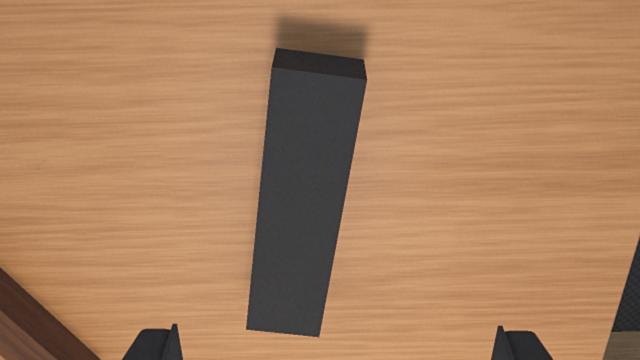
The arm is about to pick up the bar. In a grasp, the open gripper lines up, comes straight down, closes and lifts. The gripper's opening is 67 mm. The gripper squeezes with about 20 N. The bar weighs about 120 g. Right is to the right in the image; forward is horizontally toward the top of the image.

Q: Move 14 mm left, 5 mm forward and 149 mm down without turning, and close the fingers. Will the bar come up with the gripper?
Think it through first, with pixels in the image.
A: Open fingertips: (220, 80) and (376, 81)
Their height above the table: 9 mm
Way in: clear.
The fingers overlap it by 15 mm from their tips.
Width at the pads: 39 mm
Once gripped, the pads press on it head-on.
Weight: about 120 g
Center of mass: (299, 206), 64 mm horizontally from the middle of where it's gripped
The pads can hold that.
Answer: Yes.
